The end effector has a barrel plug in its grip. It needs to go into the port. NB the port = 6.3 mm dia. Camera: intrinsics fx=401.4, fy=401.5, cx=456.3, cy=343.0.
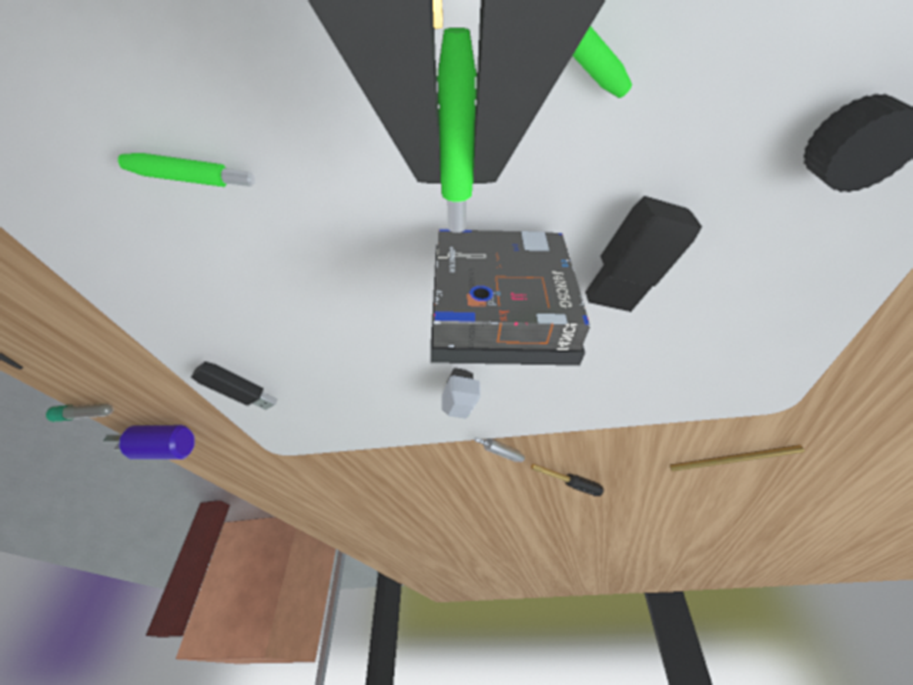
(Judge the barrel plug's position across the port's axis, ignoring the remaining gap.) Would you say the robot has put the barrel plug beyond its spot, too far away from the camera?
No

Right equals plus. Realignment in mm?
9 mm

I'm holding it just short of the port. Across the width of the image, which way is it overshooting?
To the left.

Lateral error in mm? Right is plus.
-9 mm

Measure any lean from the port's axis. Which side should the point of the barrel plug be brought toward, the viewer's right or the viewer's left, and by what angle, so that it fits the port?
The viewer's left, 2°

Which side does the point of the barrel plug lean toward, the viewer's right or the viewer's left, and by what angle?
The viewer's right, 2°
